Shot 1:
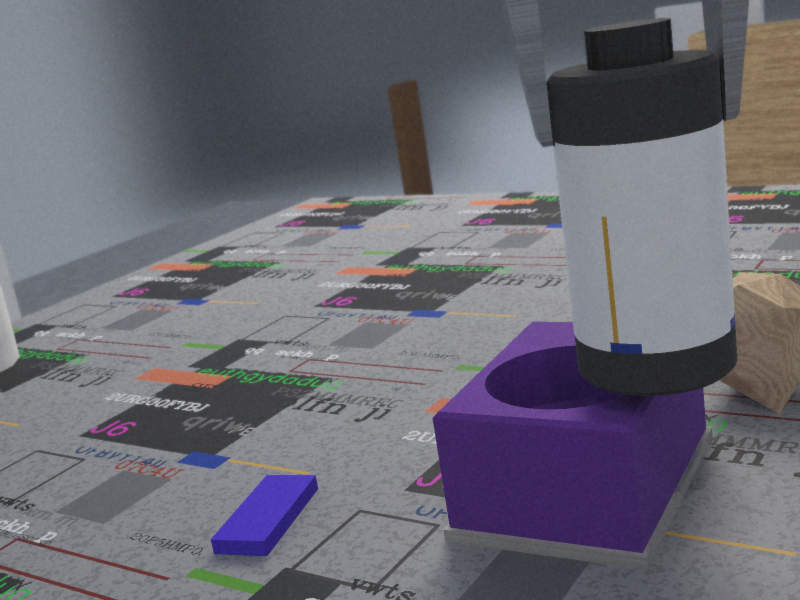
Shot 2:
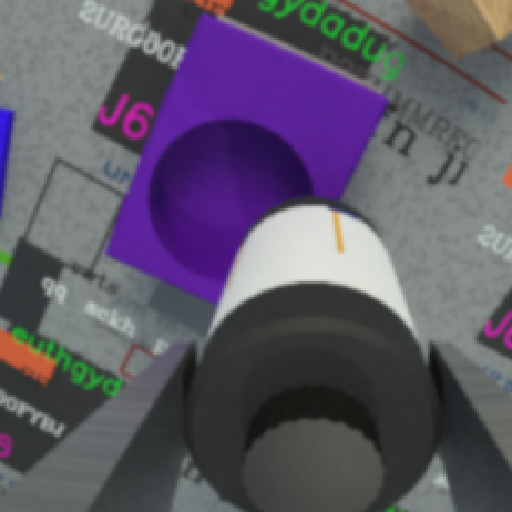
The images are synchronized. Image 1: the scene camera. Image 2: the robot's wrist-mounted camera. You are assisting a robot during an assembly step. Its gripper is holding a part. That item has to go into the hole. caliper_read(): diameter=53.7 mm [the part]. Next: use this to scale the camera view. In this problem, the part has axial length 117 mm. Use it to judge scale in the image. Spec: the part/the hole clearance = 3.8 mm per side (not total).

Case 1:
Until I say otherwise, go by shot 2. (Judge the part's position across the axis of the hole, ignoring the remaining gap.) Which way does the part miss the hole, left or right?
right
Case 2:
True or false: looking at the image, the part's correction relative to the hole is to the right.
False
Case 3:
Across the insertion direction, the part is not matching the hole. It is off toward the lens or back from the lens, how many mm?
Back from the lens, 15 mm.
